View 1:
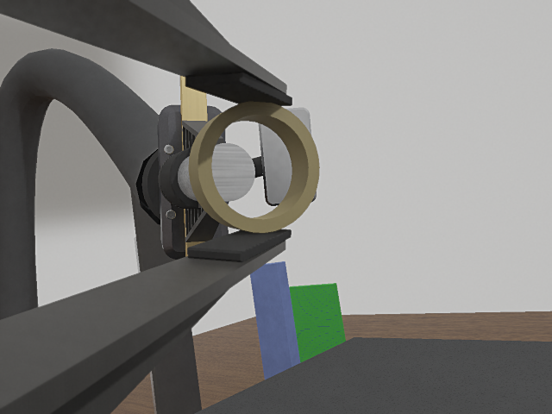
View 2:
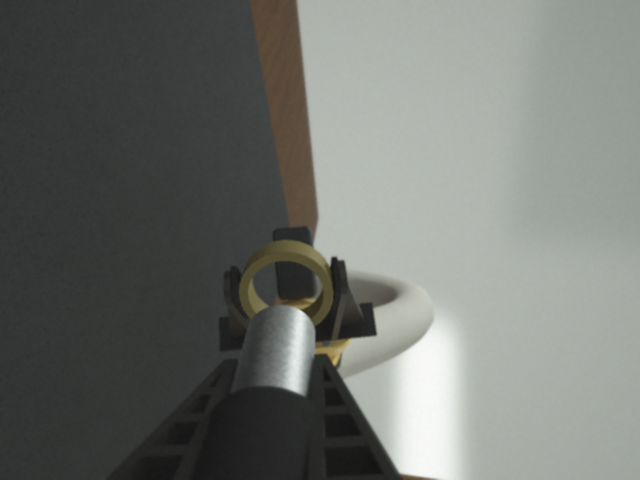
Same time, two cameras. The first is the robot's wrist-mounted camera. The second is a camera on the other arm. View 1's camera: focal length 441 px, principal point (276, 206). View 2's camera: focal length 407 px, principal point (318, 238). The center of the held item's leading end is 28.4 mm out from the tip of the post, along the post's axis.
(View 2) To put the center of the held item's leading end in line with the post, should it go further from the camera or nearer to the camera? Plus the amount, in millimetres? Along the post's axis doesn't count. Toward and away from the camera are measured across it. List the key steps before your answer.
View 2: leading end at (285, 294), post at (281, 334)
View 1: leading end at (248, 169), post at (228, 172)
Let g be the gap along the axis, d the offset away from view 2's camera, and s the offset to the right in view 2
s ≈ -0.3 mm
In view 2 it looks 14.2 mm out along the axis: 0.59 g - 0.81 d = 14.2
In view 1 it looks 6.0 mm out along the axis: 0.32 g - 0.95 d - 0.03 s = 6.0
Solving: g = 28.7 mm, d = 3.3 mm
So: 3.3 mm nearer
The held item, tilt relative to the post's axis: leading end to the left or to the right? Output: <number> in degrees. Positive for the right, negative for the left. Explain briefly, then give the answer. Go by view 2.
Leading end at (285, 294)
10 mm back along its center line: (287, 281)
If it were straight, that would be at (287, 281)
The difference has a component of 0.0 px to the right
At about 2.55 px/mm, that's 0.0 / 2.55 = 0.0 mm
Its back end leans asin(0.0 / 10) = 0° that way
So: 0
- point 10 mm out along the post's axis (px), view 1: (237, 170)
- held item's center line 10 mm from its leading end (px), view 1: (261, 167)
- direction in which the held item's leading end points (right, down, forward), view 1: [-0.41, -0.01, 0.91]
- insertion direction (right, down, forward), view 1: [-0.41, -0.01, 0.91]
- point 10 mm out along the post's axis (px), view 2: (283, 315)
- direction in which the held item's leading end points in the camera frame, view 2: [0.00, 0.39, -0.92]
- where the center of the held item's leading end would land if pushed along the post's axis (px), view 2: (279, 342)
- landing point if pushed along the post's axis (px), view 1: (219, 175)
